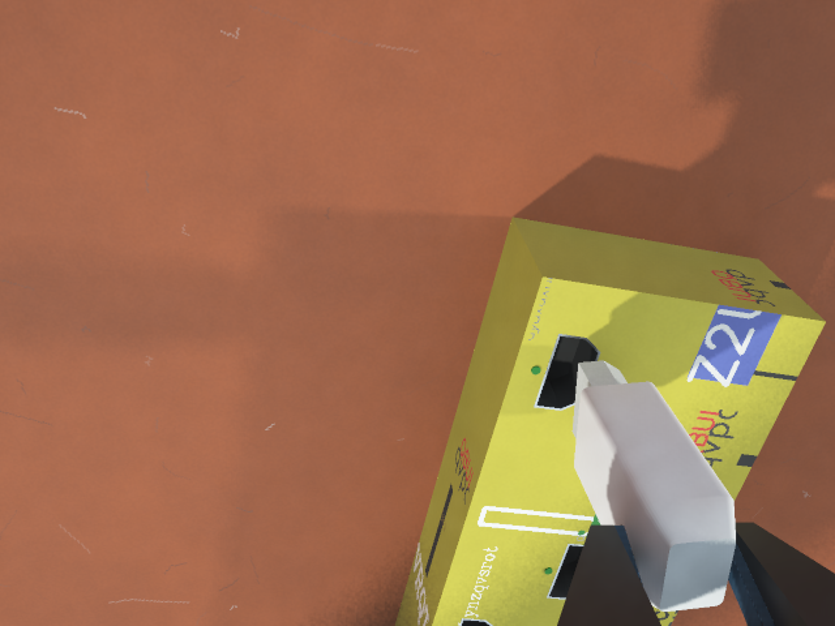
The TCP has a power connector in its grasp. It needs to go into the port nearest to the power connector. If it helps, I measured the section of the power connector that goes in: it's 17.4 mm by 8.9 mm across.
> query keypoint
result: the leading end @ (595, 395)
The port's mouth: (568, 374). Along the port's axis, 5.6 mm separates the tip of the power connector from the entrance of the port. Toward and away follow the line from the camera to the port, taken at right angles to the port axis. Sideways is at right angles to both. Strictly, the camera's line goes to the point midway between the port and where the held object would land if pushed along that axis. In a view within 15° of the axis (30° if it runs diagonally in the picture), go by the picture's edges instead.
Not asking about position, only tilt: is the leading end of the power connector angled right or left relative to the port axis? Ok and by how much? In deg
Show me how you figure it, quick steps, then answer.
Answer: Leading end at (595, 395)
50 mm back along its center line: (695, 572)
If it were straight, that would be at (685, 576)
The difference has a component of 10.8 px right
At about 6.46 px/mm, that's 10.8 / 6.46 = 1.7 mm
Its back end leans asin(1.7 / 50) = 2° that way, so its leading end points left
=> left, 2 deg
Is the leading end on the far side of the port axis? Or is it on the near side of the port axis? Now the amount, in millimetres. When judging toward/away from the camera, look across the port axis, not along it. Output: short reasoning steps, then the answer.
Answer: Leading end at (595, 395), port at (568, 374)
Gap along the axis ≈ 5.6 mm
Pushed straight in, it lands at (588, 380)
Its miss has a component of 13.8 px to the far side
Scale that way ≈ 3.74 px/mm
Offset = 13.8 / 3.74 = 3.7 mm
=> far side, 3.7 mm
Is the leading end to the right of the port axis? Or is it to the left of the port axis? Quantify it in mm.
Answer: right, 3.2 mm
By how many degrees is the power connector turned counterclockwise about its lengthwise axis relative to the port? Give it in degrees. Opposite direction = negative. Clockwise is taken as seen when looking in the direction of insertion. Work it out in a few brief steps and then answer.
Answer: Across its leading end, its midline runs from (574, 397) to (616, 393)
Matched to the port, that would run from (575, 393) to (615, 397)
So it's rolled about 13° counterclockwise
=> 13
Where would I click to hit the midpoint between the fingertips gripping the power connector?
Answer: (667, 533)
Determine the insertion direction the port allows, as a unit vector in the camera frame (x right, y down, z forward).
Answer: [-0.09, -0.48, 0.87]
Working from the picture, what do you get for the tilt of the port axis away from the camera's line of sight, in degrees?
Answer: 37 deg
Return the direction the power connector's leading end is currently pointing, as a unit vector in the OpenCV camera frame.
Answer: [-0.12, -0.47, 0.87]
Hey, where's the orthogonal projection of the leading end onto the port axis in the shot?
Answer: (575, 389)
